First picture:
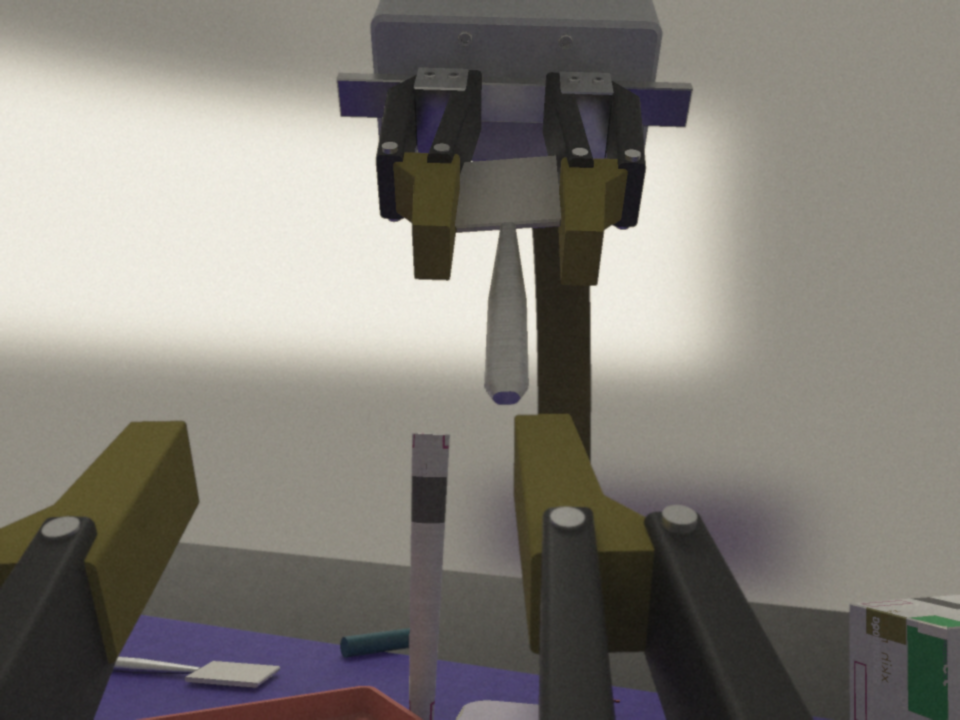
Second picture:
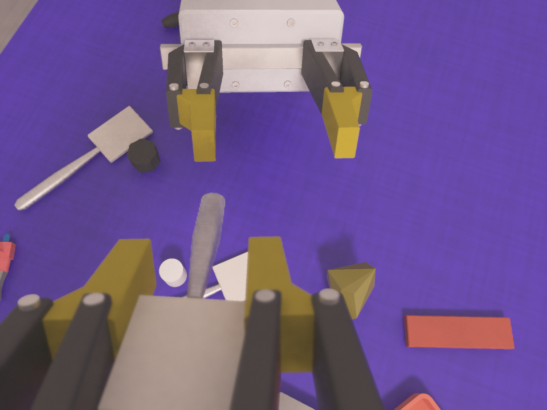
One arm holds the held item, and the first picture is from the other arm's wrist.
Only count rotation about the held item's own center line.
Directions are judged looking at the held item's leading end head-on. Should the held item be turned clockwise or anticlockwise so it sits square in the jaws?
clockwise
